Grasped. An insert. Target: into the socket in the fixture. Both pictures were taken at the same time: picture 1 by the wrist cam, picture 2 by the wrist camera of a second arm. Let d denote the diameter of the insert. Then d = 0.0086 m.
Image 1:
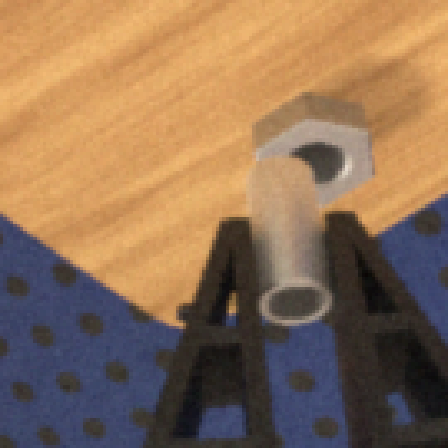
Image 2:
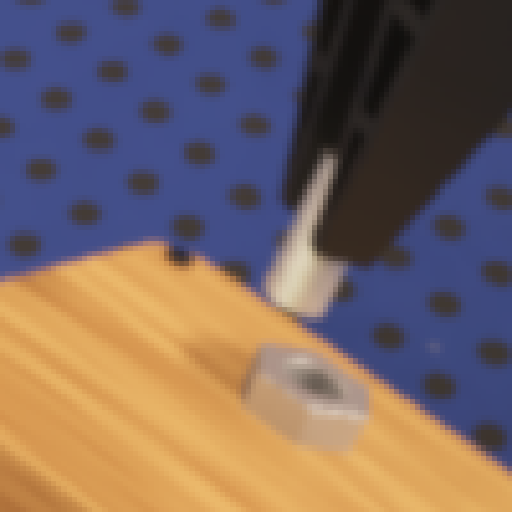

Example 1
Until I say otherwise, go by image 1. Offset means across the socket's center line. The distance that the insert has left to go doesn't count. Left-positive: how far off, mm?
5.1 mm
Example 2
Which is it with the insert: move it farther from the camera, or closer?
Move it farther from the camera, 13.0 mm.
